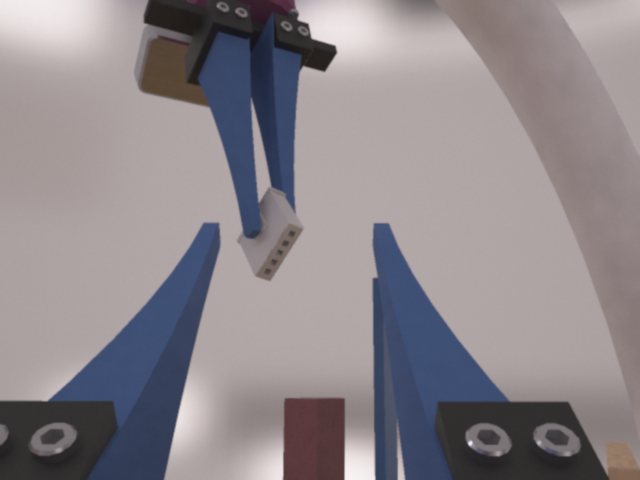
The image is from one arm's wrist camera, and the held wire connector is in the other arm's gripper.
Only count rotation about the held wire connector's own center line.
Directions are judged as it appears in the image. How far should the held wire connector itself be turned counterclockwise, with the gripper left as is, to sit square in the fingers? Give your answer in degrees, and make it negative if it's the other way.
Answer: +13
